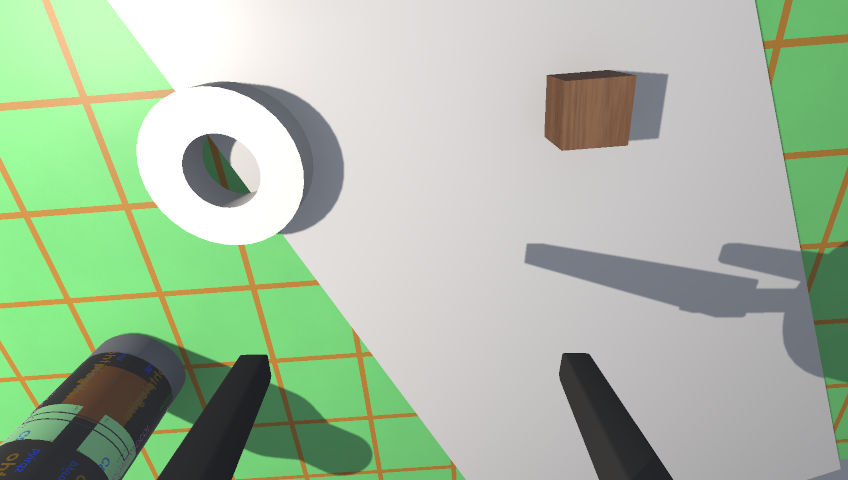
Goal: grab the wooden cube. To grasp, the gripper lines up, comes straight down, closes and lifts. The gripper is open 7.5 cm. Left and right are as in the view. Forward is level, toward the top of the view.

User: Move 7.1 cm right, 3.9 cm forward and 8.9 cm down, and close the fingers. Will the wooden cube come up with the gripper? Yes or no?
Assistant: Yes

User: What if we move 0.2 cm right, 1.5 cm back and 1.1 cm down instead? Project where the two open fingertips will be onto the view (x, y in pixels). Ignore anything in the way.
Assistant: (295, 379) and (549, 378)

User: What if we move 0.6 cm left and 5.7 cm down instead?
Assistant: (299, 261) and (500, 261)
